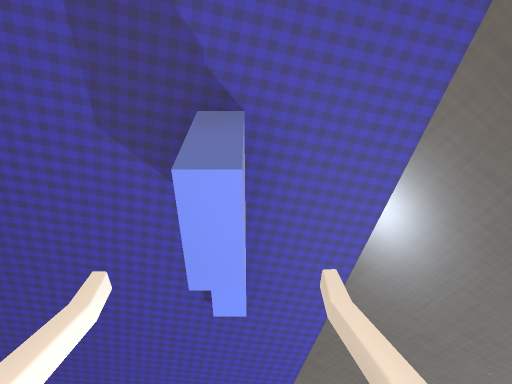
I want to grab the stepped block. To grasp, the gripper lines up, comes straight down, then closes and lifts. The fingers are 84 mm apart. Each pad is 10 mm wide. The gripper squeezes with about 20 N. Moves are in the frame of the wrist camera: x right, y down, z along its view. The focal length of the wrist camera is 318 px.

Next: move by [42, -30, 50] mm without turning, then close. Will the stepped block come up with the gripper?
No.

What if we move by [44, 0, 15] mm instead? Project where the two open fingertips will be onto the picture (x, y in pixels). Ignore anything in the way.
[223, 271] and [412, 269]

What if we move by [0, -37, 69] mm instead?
[161, 188] and [298, 188]

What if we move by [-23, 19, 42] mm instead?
[102, 293] and [261, 292]

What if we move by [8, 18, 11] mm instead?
[140, 315] and [334, 312]
